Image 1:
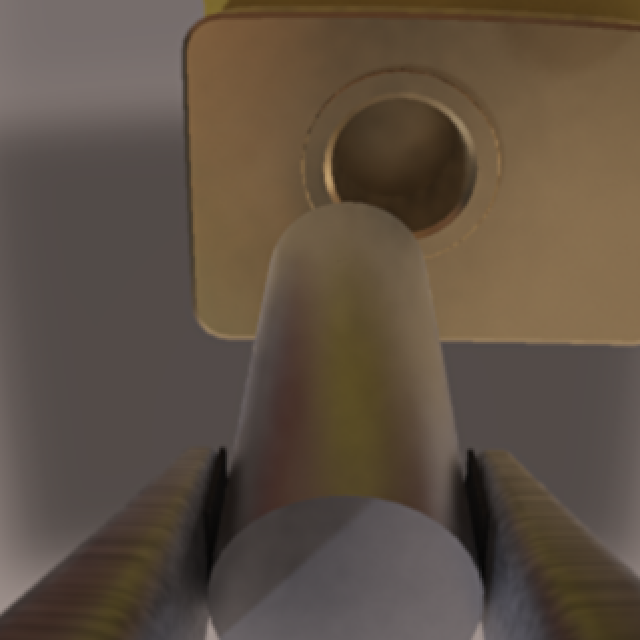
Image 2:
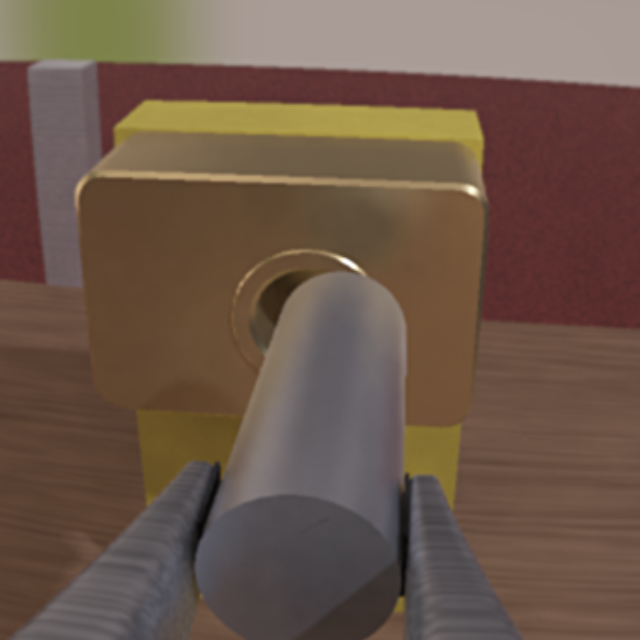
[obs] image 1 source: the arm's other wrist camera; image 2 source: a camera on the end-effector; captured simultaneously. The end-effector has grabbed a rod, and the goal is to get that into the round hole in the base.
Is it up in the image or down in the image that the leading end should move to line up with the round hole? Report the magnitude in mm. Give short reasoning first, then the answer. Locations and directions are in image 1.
Leading end at (347, 276), round hole at (401, 168)
Gap along the axis ≈ 33.5 mm
Pushed straight in, it lands at (348, 233)
Its miss has a component of 65.7 px down in the image
Scale that way ≈ 4.31 px/mm
Offset = 65.7 / 4.31 = 15.2 mm
Answer: Up, 15.2 mm
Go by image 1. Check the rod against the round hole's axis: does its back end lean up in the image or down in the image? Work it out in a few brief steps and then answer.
Leading end at (347, 276)
50 mm back along its center line: (347, 402)
If it were straight, that would be at (346, 377)
The difference has a component of 25.2 px down in the image
At about 6.12 px/mm, that's 25.2 / 6.12 = 4.1 mm
Its back end leans asin(4.1 / 50) = 5° that way, so its leading end points up in the image
Answer: Down
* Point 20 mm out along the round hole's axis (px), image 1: (406, 186)
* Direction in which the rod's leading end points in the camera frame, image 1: [0.02, -0.52, 0.86]
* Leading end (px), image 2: (342, 331)
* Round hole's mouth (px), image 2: (308, 322)
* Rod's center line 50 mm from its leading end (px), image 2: (324, 431)
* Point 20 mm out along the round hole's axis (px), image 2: (300, 357)
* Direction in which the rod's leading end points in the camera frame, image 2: [0.06, -0.26, 0.96]
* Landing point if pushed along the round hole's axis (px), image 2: (350, 275)
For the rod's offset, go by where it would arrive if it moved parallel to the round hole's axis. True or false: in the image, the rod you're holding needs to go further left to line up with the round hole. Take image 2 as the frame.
True
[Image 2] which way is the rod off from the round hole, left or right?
right
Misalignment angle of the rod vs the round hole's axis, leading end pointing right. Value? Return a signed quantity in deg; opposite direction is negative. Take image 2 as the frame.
1
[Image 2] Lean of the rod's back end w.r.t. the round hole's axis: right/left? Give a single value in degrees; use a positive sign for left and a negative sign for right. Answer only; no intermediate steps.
1
